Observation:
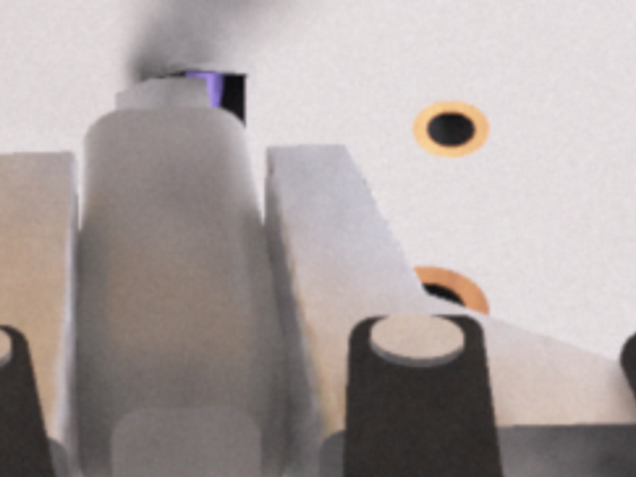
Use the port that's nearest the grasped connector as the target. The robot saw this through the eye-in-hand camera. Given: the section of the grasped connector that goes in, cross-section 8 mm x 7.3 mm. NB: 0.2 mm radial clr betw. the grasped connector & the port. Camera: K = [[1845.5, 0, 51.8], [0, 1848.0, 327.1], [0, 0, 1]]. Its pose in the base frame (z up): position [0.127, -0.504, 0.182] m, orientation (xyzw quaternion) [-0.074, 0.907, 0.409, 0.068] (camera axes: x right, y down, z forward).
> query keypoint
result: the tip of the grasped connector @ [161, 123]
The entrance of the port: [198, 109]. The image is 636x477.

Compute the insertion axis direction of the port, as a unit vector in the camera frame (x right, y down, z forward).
[0.18, -0.73, 0.66]
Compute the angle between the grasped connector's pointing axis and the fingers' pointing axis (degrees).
0 degrees
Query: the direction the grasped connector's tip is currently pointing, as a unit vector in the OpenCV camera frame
[0.02, -0.48, 0.87]
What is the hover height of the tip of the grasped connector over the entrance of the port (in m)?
0.0019 m
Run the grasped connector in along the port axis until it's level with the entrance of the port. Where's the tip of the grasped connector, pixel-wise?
[164, 107]
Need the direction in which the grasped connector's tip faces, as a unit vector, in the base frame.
[0.12, 0.34, -0.93]
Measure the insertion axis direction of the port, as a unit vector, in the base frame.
[0.00, 0.00, -1.00]
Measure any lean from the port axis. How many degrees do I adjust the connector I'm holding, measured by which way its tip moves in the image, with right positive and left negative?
7°
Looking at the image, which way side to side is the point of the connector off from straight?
Left
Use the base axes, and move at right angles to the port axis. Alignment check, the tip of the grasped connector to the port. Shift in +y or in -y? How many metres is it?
-y, 0.0005 m
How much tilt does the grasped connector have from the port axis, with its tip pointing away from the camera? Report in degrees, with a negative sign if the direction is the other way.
+20
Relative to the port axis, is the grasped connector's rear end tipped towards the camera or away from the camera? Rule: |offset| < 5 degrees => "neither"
towards
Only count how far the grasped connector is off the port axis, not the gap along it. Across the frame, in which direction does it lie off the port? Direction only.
left
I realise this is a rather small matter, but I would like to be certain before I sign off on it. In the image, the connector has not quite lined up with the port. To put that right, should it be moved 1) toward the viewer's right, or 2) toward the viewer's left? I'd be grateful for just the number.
1
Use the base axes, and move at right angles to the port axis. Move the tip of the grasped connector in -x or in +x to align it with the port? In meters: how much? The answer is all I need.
-x, 0.0027 m
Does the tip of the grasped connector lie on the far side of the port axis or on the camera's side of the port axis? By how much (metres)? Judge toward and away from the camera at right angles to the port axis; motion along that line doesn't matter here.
far side, 0.0005 m
